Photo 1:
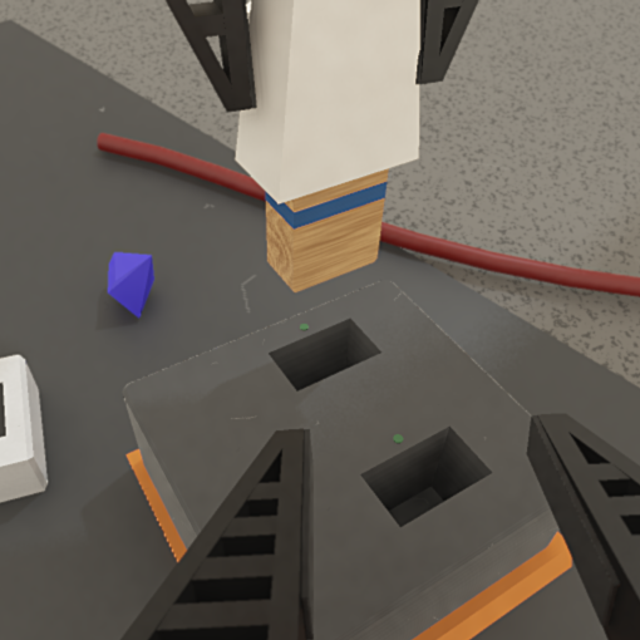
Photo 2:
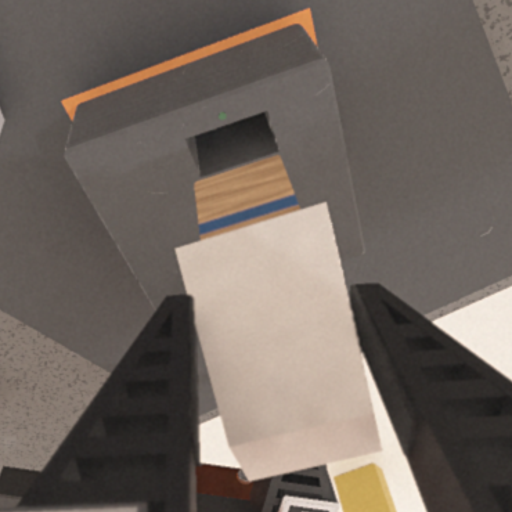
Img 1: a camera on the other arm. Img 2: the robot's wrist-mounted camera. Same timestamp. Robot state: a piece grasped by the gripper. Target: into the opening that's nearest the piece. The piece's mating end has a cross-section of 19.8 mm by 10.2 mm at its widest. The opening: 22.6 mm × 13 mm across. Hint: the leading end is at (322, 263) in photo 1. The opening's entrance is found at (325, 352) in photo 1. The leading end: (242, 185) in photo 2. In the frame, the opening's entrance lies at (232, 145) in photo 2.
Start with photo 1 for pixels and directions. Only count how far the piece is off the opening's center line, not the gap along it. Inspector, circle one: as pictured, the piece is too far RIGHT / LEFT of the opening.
Left

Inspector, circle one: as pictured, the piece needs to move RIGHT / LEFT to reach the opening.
Right

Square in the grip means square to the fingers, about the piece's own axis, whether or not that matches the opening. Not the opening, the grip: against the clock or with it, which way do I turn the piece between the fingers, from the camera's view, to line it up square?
with

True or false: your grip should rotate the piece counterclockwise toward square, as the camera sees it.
False

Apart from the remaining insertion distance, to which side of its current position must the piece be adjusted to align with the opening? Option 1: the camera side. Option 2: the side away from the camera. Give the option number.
1

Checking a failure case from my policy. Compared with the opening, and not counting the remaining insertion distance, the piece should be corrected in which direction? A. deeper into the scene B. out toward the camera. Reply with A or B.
B

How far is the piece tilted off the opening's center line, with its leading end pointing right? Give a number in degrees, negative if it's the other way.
0
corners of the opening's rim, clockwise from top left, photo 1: (267, 353), (350, 318), (382, 352), (297, 391)
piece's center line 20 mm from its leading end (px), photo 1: (326, 178)
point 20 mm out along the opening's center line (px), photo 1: (329, 287)
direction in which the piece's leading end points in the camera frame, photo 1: [-0.03, 0.69, 0.72]
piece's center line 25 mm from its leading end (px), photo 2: (260, 259)
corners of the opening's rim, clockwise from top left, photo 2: (184, 138), (267, 110), (279, 151), (200, 177)
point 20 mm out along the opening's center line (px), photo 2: (242, 187)
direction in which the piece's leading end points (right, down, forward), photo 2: [-0.05, -0.61, 0.79]
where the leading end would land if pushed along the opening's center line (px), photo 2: (229, 134)
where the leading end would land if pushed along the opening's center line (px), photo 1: (318, 343)
